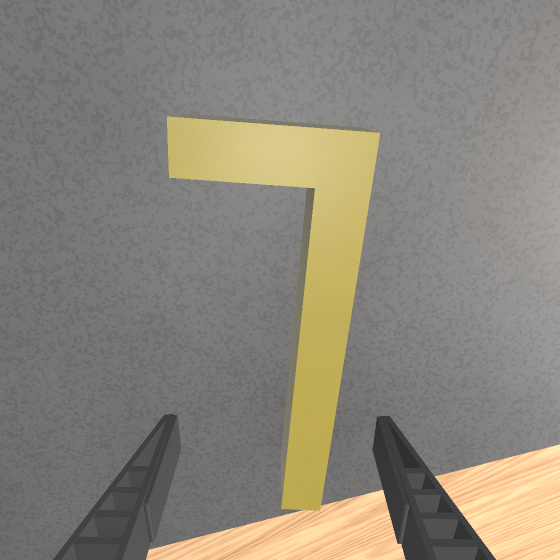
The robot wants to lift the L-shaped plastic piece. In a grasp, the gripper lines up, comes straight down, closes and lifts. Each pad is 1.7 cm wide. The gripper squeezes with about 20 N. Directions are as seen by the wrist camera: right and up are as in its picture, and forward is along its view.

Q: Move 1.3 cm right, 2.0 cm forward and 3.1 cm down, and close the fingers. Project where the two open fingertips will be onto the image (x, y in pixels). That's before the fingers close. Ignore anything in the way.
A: [219, 486] and [392, 487]

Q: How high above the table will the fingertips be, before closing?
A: 2.0 cm

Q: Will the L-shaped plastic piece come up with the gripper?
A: Yes

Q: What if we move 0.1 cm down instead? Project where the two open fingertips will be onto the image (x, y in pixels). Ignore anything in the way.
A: [179, 434] and [374, 436]

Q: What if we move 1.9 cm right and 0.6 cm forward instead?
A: [230, 426] and [417, 427]

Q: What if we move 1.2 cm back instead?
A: [171, 444] and [382, 445]

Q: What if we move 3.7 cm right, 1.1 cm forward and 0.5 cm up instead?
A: [276, 410] and [457, 411]
